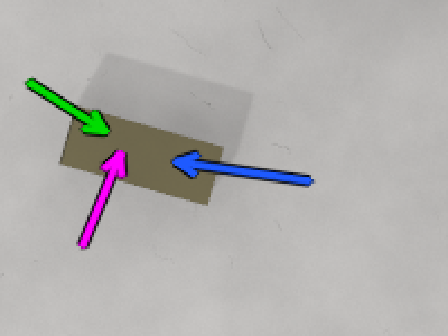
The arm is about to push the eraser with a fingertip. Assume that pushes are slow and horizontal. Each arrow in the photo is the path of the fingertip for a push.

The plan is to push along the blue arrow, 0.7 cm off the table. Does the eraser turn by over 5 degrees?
No

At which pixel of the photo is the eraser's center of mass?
(140, 155)
